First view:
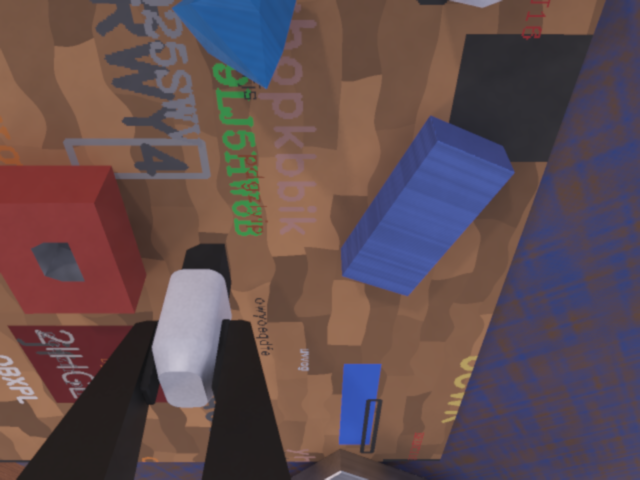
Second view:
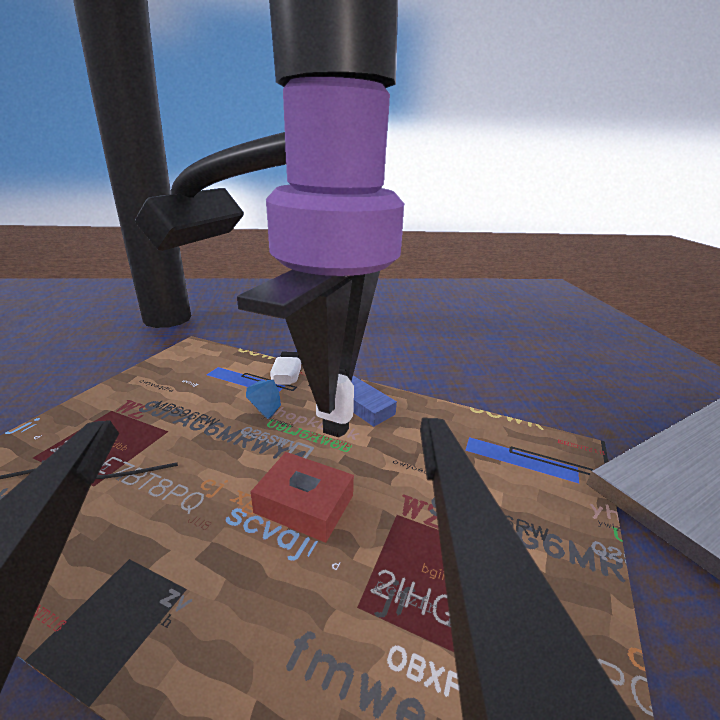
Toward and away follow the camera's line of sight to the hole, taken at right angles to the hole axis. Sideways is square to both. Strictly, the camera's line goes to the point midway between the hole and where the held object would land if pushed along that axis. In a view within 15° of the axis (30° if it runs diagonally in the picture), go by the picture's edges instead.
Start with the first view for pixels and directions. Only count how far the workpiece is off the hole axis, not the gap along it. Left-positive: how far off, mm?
-38.4 mm

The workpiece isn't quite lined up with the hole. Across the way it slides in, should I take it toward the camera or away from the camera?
away
